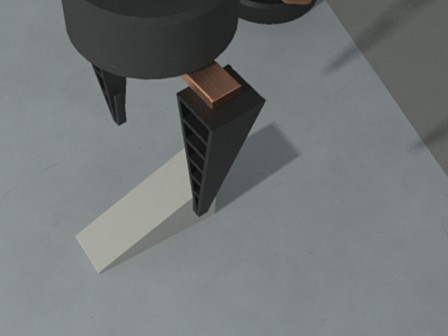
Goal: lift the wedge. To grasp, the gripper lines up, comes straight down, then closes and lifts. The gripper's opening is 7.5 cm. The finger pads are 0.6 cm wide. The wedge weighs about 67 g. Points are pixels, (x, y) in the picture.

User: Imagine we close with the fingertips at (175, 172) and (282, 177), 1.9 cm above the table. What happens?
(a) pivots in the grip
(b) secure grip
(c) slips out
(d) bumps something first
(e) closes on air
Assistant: d
